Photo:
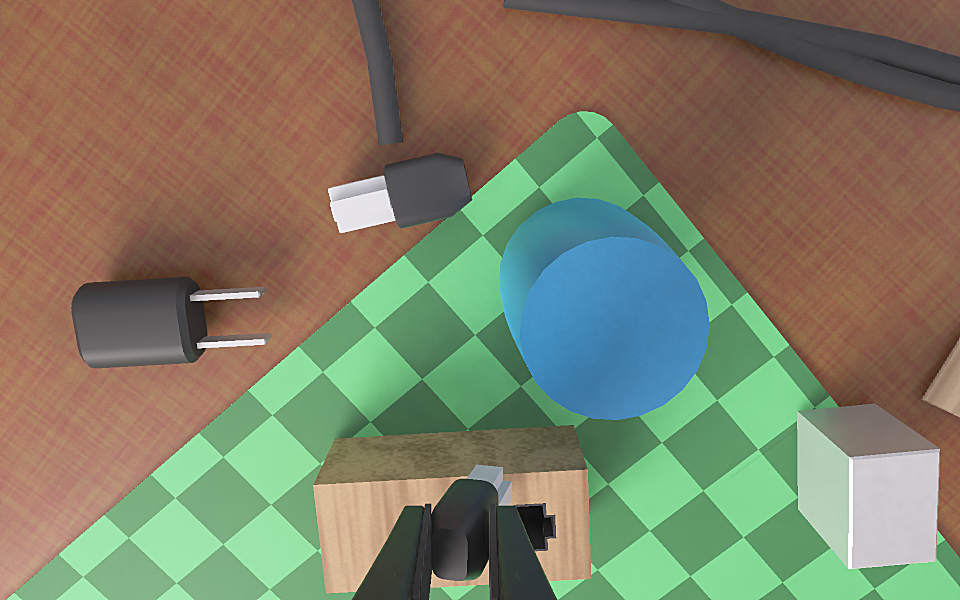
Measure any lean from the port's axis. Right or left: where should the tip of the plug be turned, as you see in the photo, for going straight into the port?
left

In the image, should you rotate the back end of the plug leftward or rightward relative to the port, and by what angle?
Rightward, 14°

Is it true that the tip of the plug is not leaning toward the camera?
Yes

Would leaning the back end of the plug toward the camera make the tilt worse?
Yes

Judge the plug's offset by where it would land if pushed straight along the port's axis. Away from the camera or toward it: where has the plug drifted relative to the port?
Toward it

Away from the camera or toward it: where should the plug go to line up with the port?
Away from it

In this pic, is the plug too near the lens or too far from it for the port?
Too near

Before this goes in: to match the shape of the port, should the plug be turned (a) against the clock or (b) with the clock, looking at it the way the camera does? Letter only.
a

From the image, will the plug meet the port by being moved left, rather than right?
No

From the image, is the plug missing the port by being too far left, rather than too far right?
Yes
